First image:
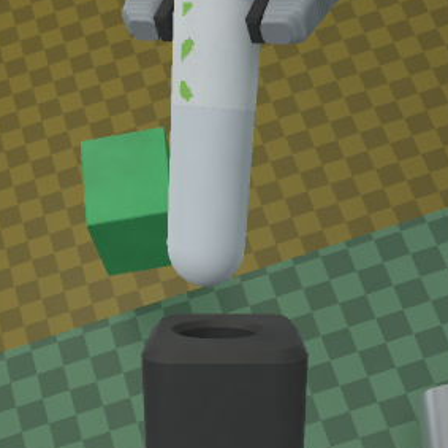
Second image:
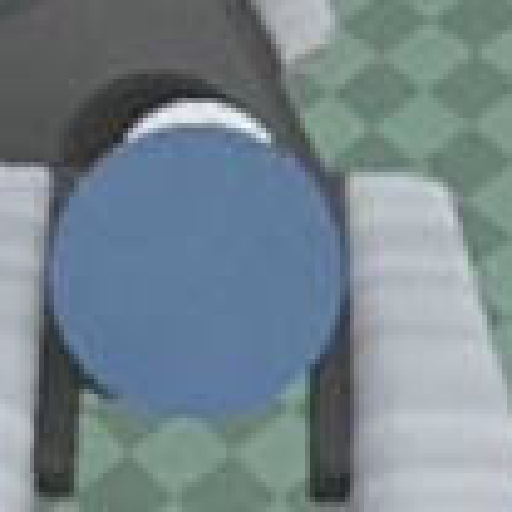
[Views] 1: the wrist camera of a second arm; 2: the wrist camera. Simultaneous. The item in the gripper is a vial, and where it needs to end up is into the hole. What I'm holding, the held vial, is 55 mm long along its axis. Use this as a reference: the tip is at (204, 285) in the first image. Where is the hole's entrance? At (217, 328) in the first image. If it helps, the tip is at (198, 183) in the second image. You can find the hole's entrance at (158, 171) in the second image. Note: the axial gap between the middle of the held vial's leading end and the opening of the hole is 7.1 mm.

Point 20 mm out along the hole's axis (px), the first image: (216, 205)
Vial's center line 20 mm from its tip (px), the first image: (210, 157)
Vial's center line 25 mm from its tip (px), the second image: (197, 217)
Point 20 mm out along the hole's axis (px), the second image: (174, 196)
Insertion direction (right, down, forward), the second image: [-0.07, -0.15, 0.99]
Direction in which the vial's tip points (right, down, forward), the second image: [0.01, -0.15, 0.99]
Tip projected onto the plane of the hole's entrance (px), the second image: (191, 175)
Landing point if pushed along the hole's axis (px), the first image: (204, 326)
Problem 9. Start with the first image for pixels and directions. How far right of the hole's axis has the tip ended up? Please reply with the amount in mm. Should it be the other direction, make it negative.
-2.2
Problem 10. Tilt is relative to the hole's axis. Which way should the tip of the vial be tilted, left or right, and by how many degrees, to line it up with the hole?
Right, 4 degrees
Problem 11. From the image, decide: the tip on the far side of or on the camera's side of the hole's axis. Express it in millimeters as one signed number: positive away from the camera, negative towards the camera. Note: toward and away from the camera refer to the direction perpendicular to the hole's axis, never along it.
1.5
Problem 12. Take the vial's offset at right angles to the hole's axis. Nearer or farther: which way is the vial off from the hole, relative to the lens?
Farther
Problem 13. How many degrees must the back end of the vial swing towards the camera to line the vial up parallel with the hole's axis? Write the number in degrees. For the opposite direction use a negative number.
-2
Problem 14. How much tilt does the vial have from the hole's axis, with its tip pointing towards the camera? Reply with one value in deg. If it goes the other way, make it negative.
-2
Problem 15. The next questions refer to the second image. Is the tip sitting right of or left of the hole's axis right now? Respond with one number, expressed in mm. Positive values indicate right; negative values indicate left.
2.7
